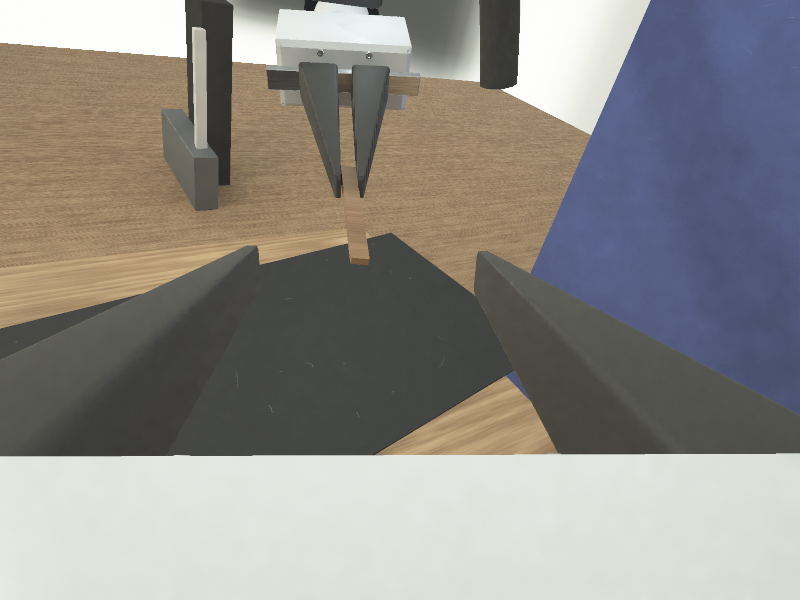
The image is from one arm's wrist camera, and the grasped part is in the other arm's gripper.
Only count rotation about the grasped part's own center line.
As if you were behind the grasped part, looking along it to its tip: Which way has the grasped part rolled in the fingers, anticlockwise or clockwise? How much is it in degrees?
9° anticlockwise
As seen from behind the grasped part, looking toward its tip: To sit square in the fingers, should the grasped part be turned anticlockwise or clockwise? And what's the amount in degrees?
9° clockwise
